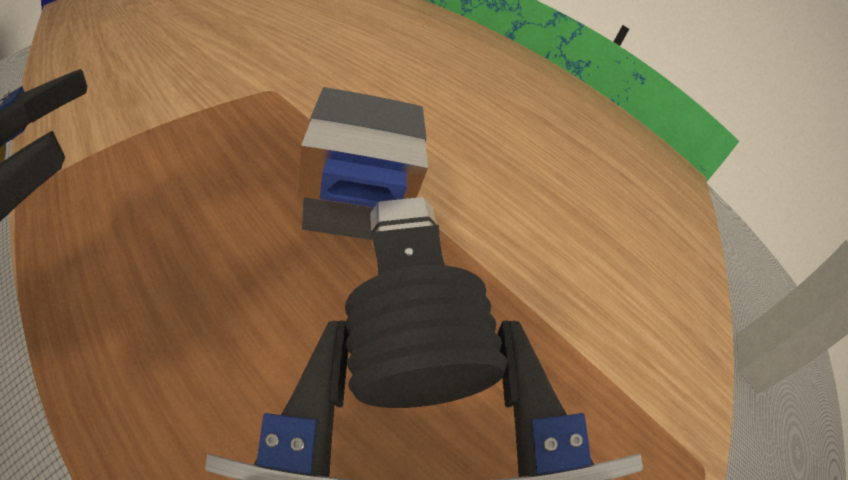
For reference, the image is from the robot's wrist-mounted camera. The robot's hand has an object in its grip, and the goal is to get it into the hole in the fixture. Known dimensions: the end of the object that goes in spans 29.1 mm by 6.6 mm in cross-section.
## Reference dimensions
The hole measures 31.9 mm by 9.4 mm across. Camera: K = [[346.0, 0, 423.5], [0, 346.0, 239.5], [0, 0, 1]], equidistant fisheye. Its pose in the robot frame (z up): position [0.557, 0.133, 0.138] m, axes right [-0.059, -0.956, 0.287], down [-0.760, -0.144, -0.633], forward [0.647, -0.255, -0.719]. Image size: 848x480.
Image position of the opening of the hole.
(362, 192)
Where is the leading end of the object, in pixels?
(401, 204)
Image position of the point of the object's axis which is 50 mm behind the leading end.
(415, 297)
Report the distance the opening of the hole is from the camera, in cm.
16.3 cm
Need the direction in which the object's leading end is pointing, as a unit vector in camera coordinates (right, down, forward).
[-0.15, -0.75, 0.65]
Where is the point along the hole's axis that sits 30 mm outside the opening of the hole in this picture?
(357, 242)
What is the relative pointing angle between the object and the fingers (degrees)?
9 degrees
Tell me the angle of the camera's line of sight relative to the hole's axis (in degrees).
42 degrees
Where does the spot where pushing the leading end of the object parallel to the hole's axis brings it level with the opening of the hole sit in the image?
(400, 196)
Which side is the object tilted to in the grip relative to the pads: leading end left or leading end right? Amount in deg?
Left, 9 degrees
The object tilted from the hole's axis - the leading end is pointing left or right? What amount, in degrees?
Left, 5 degrees
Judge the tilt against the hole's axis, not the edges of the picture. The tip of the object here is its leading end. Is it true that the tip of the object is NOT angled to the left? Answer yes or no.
no
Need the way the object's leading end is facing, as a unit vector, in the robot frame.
[1.00, 0.08, -0.04]
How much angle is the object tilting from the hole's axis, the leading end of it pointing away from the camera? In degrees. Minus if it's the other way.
1
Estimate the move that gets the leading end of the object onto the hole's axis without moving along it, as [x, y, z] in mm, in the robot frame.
[0.0, 18.2, -1.8]
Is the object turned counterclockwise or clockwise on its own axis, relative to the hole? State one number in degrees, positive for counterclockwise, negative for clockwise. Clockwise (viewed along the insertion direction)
17
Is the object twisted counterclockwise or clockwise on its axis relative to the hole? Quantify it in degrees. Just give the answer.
Counterclockwise, 17 degrees
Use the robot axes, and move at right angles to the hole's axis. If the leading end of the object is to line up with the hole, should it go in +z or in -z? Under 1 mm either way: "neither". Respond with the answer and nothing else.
-z
